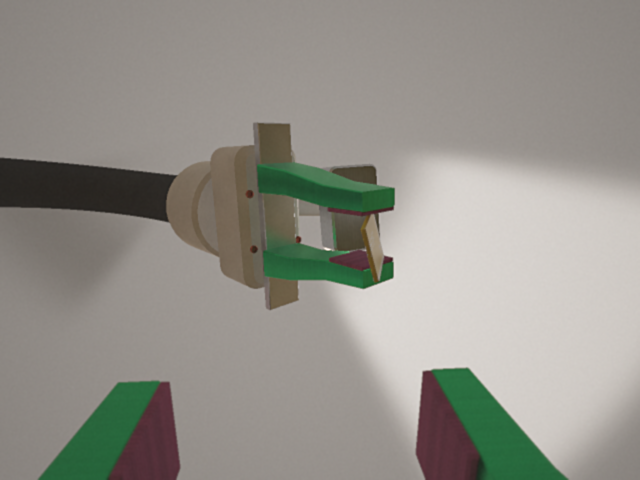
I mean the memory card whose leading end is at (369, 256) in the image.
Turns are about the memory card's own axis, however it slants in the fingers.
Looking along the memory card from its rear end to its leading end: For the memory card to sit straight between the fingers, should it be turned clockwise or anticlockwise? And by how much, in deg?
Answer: Anticlockwise, 13°

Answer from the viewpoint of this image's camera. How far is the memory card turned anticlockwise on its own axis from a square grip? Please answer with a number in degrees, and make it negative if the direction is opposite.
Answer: 13
